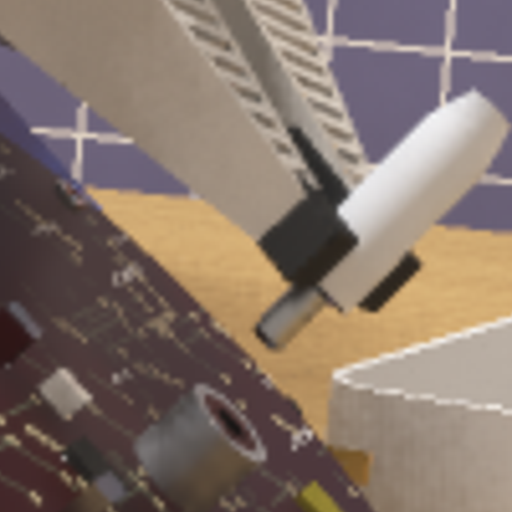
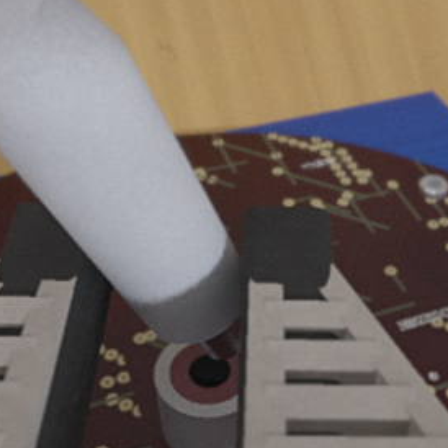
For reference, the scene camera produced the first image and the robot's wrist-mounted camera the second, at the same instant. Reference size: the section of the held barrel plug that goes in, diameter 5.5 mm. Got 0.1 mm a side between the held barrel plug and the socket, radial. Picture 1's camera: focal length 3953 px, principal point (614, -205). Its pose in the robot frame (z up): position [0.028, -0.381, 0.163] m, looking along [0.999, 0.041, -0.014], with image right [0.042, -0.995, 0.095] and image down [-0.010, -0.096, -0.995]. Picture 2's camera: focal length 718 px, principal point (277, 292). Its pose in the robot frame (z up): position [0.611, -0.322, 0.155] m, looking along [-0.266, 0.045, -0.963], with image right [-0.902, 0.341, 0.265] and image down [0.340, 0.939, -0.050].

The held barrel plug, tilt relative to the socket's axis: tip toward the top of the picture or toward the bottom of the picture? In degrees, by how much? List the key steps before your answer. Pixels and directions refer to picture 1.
Tip at (263, 342)
30 mm back along its center line: (408, 193)
If it were straight, that would be at (414, 204)
The difference has a component of 12.0 px toward the top of the picture
At about 6.9 px/mm, that's 12.0 / 6.9 = 1.7 mm
Its tail end leans asin(1.7 / 30) = 3° that way, so its tip points toward the bottom of the picture
Final answer: down, 3°
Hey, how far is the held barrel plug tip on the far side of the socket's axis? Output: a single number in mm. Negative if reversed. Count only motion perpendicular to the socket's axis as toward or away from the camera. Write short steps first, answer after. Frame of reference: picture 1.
Picture 1: tip at (263, 342), socket at (230, 423)
Picture 2: tip at (228, 341), socket at (209, 370)
Let g be the gap along the axis, d the offset away from picture 1's camera, and s the offset downward in picture 1
s ≈ -5.4 mm
In picture 1 it looks 11.2 mm out along the axis: 0.96 g + 0.28 d = 11.2
In picture 2 it looks 2.4 mm across the axis (right is positive): -0.96 d - 0.3 s = 2.4
Solving: g = 11.9 mm, d = -0.8 mm
Final answer: -0.8
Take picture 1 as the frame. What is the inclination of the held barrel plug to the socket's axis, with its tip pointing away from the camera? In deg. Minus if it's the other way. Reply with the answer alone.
-20
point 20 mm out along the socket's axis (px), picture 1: (330, 331)
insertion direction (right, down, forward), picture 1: [-0.73, 0.68, 0.10]
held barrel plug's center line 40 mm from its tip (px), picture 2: (55, 88)
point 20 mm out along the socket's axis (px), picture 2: (202, 264)
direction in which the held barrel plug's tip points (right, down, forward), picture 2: [0.25, 0.51, 0.82]
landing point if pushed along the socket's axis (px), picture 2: (230, 399)
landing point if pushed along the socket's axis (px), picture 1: (204, 396)
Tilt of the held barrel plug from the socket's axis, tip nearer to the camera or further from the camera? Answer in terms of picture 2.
further
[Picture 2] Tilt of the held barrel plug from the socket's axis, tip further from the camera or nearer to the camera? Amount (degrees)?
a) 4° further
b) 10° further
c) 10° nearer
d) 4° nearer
b
